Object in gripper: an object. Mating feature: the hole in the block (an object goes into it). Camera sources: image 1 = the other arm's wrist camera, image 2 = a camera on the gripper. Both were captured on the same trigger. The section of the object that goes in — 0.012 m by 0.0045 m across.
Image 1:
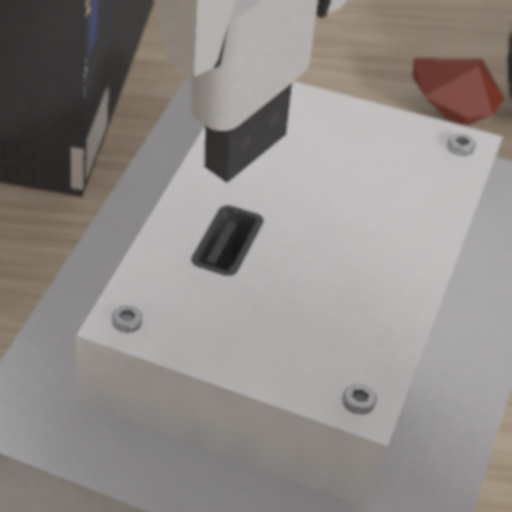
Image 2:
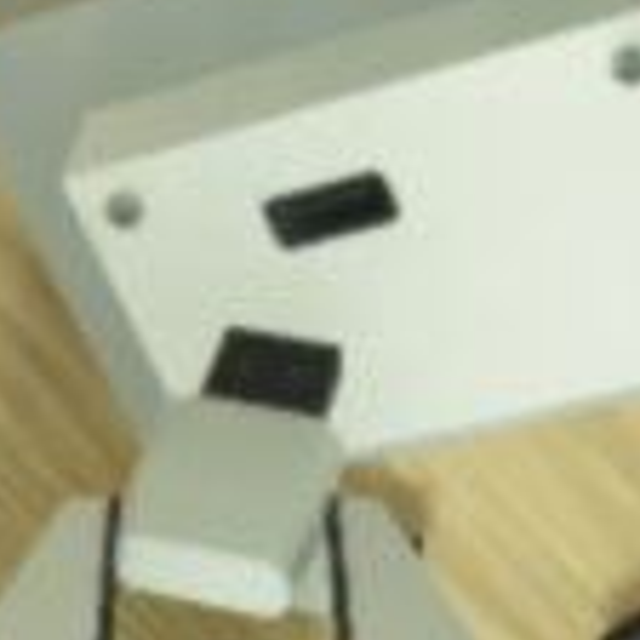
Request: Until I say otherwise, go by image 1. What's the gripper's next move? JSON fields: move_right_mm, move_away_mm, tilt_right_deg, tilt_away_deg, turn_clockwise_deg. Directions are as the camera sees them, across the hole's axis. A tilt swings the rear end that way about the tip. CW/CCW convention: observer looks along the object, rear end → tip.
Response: {"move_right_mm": -0.5, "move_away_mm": 4.3, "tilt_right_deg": 3, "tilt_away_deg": 9, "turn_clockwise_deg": -22}

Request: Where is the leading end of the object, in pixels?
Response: [245, 151]

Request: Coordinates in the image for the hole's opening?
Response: [227, 239]

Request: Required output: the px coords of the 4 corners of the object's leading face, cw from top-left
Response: [202, 167], [262, 118], [287, 135], [227, 185]

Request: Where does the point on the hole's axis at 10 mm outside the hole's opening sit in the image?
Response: [235, 190]

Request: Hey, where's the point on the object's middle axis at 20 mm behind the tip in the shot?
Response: [253, 40]

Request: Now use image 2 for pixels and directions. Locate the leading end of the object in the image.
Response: [284, 350]

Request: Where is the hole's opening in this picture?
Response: [331, 210]

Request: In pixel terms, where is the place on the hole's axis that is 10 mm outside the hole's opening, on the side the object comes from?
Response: [324, 263]

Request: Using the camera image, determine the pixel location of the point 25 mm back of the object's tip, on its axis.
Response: [215, 533]

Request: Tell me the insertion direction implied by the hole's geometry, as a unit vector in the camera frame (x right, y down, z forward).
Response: [0.12, -0.42, 0.90]

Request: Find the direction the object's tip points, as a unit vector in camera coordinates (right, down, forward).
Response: [0.27, -0.44, 0.85]

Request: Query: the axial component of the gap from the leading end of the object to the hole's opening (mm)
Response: 21.1 mm

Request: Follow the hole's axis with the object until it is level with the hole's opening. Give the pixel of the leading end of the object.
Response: [301, 231]

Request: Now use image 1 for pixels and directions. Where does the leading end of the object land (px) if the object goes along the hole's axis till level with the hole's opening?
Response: [228, 260]
